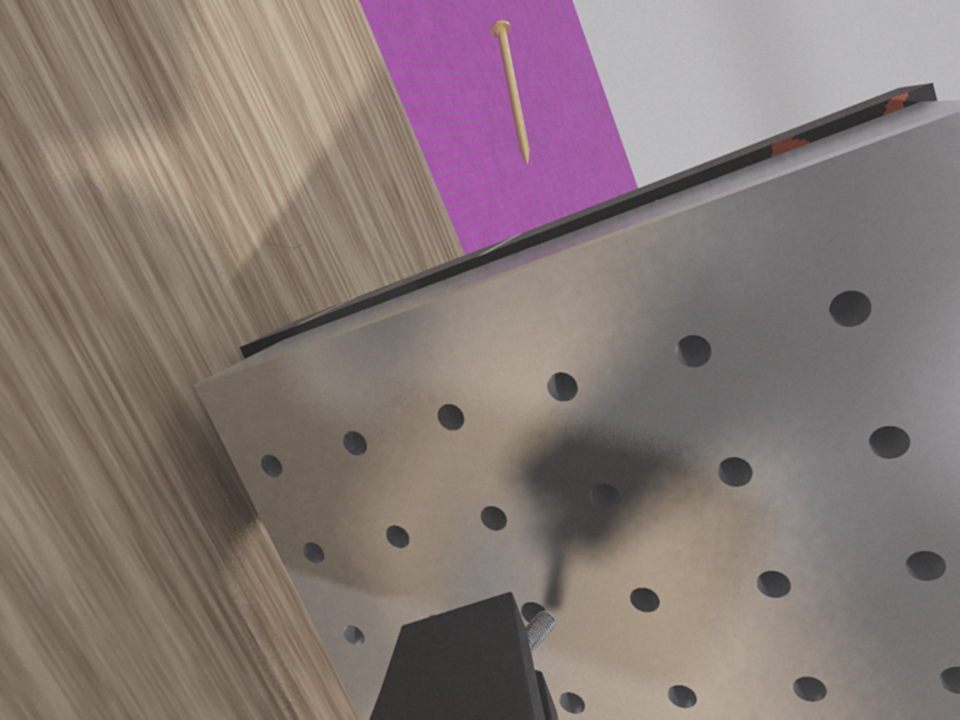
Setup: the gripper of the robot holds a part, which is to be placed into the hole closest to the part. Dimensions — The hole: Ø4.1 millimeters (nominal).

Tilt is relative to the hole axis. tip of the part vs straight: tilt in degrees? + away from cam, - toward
+14°
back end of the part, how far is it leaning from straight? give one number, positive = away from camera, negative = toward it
-14°
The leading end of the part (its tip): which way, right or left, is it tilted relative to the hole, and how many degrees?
Right, 11°
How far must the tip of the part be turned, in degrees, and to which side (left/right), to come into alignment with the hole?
11 degrees, left
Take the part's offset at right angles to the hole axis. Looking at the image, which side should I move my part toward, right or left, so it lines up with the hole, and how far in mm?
Left, 2.1 mm
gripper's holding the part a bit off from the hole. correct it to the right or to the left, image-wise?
to the left
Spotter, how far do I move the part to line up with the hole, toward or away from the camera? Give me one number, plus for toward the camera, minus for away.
-1.5 mm
